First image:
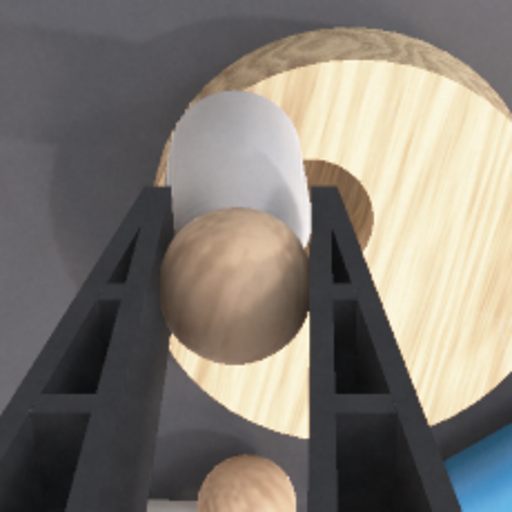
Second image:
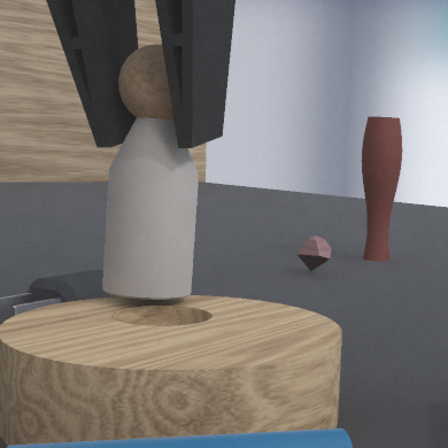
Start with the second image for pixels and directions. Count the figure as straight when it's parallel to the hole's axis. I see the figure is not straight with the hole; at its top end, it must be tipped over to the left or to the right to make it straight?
It must be tipped to the left.
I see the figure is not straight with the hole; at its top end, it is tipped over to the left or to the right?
It is tipped to the right.
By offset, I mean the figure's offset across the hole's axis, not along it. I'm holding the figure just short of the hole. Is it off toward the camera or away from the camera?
It's off away from the camera.
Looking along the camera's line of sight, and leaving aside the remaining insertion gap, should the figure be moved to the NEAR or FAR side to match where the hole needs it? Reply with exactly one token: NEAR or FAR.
NEAR
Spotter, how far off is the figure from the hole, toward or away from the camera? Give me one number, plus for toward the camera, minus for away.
-18.6 mm
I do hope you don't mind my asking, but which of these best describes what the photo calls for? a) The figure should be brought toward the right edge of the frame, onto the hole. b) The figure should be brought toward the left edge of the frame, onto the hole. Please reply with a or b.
a
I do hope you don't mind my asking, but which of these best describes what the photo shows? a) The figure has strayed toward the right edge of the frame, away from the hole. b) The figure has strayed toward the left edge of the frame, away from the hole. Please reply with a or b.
b
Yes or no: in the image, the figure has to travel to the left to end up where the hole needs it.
No
